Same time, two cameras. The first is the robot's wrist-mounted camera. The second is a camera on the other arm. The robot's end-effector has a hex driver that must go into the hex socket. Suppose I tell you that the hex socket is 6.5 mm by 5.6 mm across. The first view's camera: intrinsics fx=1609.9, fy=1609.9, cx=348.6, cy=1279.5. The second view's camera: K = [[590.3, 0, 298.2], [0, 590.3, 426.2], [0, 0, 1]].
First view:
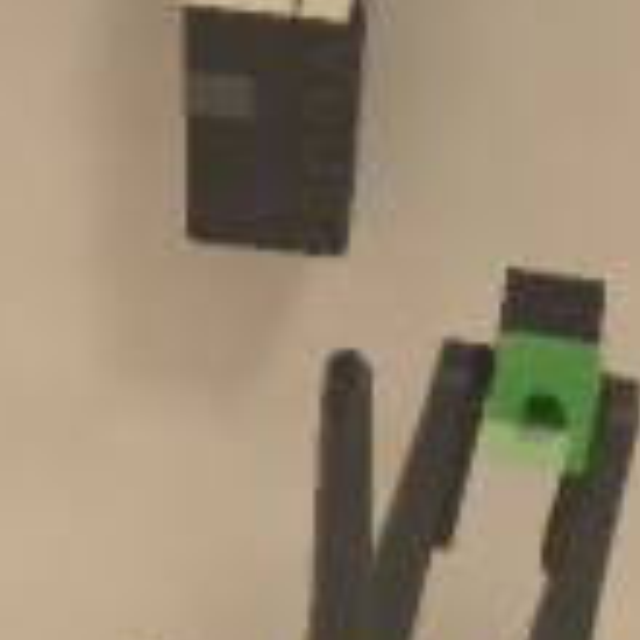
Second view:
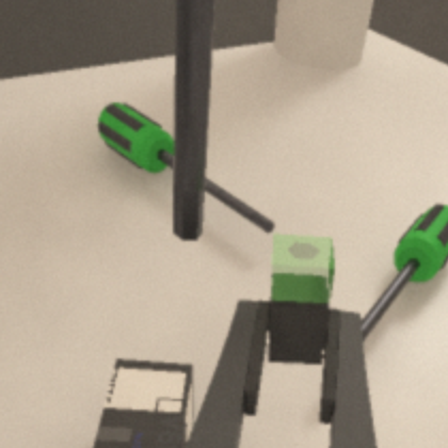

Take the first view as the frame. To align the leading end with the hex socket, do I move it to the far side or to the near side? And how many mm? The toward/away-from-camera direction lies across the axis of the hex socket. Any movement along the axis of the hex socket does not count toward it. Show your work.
The first view: leading end at (347, 371), hex socket at (540, 420)
The second view: leading end at (187, 235), hex socket at (303, 250)
Let g be the gap along the axis, d the offset away from the first view's camera, and s the offset to the right in the first view
s ≈ -22.4 mm
In the first view it looks -4.2 mm out along the axis: 0.44 g + 0.89 d + 0.11 s = -4.2
In the second view it looks 0.8 mm out along the axis: 0.85 g - 0.53 d + 0.03 s = 0.8
Solving: g = 0.4 mm, d = -2.1 mm
Answer: far side, 2.1 mm

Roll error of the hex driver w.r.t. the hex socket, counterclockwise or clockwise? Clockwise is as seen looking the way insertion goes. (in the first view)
counterclockwise

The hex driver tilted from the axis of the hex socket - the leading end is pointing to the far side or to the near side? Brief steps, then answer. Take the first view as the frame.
If it were straight, the hex driver would be seen about 25° from end-on
It's seen about 23° from end-on
Its tail end leans 25 - 23 = 2° to the near side, so its leading end points to the far side
Answer: far side
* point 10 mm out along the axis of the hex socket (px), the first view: (537, 464)
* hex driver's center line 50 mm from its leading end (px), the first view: (340, 614)
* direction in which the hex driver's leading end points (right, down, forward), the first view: [0.01, -0.80, 0.60]
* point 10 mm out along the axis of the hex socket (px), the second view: (308, 201)
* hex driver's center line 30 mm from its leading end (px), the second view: (193, 60)
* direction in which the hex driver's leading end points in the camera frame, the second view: [-0.17, 0.68, 0.72]
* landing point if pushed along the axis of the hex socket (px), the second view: (187, 236)
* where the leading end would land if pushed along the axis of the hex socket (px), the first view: (347, 370)
